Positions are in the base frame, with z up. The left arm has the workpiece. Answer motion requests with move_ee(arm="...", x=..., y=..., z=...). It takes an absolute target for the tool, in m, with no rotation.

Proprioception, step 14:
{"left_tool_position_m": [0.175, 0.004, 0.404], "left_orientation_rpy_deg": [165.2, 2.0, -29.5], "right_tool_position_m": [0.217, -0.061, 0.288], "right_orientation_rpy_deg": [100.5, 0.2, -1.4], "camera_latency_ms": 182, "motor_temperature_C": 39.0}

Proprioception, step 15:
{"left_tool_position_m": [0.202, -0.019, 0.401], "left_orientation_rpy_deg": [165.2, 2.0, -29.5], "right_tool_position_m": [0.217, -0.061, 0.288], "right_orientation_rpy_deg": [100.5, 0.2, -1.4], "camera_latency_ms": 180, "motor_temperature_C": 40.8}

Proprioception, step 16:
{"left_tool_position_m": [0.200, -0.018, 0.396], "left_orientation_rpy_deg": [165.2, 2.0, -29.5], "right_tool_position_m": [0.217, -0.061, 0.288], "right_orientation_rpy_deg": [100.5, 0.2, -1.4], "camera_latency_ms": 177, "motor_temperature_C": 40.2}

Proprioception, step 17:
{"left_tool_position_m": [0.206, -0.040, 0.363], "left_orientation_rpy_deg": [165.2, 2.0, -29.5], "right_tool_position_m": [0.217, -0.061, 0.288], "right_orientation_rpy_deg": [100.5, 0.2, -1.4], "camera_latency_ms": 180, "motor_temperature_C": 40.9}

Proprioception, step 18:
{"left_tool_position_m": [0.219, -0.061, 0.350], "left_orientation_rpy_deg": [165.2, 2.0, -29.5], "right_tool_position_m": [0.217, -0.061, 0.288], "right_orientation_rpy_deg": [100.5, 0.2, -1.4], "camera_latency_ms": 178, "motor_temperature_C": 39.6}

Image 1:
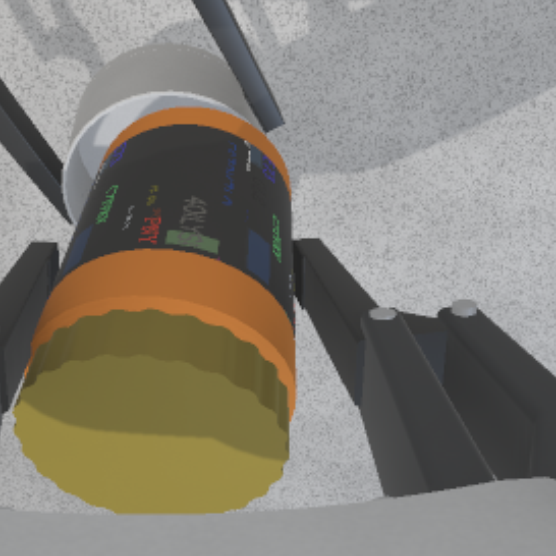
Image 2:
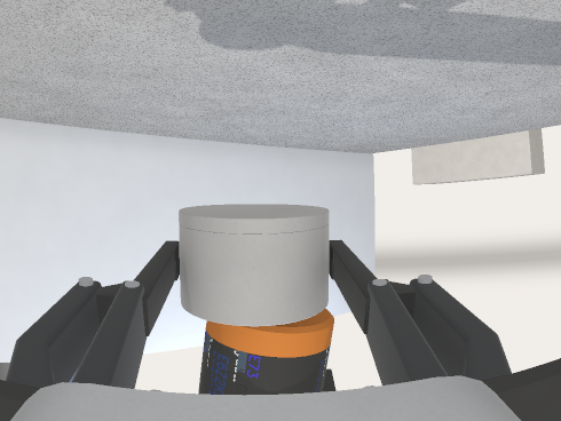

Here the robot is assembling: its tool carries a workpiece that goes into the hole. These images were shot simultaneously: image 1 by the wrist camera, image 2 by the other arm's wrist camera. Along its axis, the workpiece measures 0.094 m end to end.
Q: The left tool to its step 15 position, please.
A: move_ee(arm="left", x=0.202, y=-0.019, z=0.401)

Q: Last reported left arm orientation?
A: [165.2, 2.0, -29.5]
